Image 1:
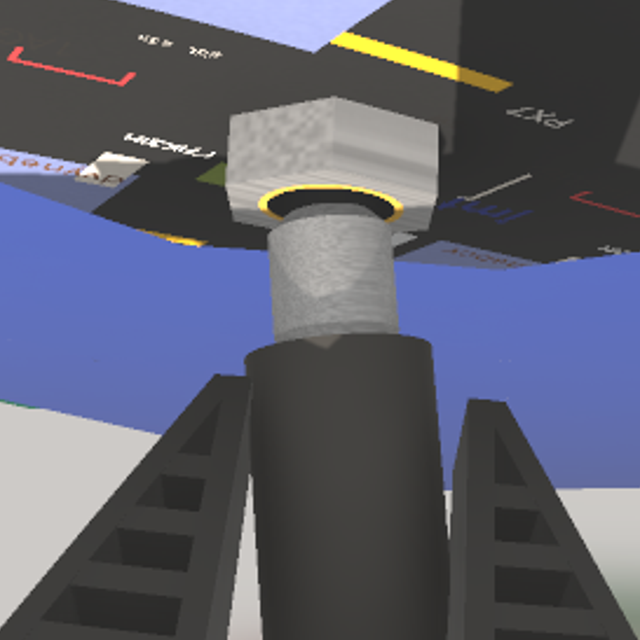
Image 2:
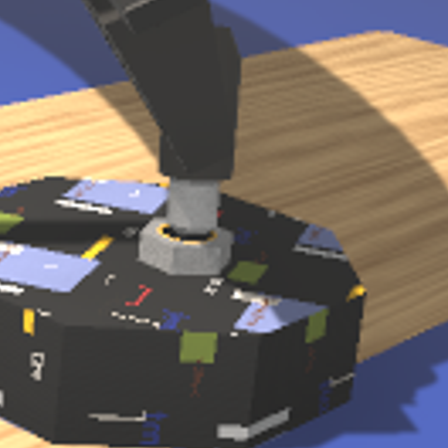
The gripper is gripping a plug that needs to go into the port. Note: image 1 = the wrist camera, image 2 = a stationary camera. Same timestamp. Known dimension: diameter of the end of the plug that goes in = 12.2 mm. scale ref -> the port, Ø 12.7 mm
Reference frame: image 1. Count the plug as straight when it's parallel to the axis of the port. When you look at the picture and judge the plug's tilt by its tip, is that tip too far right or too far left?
The tip is too far left.
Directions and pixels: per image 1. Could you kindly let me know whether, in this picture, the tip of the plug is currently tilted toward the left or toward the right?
The tip is tilted toward the left.
